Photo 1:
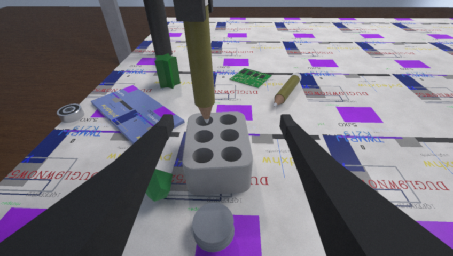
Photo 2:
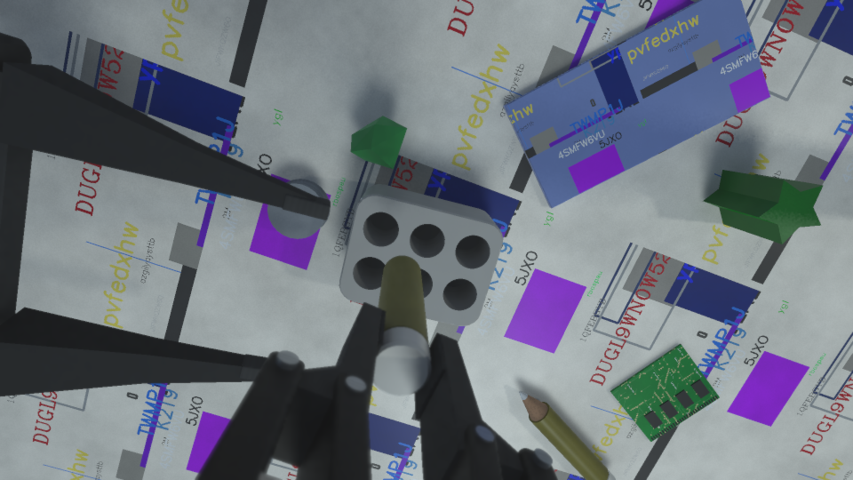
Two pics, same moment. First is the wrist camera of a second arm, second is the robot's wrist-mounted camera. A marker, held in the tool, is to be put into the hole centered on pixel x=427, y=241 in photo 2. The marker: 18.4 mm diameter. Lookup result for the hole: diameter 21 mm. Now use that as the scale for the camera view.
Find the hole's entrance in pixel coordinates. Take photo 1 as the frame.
(203,136)

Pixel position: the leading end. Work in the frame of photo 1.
(207,122)

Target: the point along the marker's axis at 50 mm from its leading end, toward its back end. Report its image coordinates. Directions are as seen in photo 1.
(201,74)

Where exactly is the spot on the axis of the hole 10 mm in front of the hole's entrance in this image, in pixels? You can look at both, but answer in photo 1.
(202,129)

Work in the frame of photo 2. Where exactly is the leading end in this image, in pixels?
(402,259)

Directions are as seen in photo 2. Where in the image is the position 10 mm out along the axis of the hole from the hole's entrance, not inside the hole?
(427,245)

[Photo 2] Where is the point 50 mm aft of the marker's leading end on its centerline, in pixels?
(401,293)

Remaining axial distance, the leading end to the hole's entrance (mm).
28.8 mm

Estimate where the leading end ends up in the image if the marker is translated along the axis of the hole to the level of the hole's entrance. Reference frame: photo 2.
(403,244)

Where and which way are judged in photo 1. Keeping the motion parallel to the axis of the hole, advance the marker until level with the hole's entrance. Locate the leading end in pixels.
(208,144)

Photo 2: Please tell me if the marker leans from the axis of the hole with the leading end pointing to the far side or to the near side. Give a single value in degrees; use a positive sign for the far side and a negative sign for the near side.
0.6

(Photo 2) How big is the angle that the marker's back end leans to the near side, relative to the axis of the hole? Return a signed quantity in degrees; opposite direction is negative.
0.6

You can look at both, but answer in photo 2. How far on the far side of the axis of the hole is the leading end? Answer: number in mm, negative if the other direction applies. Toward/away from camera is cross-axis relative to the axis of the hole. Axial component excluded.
2.2

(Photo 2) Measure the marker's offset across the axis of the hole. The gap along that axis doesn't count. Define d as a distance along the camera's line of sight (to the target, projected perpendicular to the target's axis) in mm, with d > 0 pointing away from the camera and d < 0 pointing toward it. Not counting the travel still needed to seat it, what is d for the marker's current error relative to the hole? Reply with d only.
2.2

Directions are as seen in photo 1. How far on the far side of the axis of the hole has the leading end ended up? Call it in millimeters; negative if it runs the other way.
-13.5

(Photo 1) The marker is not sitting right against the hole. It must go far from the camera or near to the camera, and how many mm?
Far from the camera, by 13.5 mm.
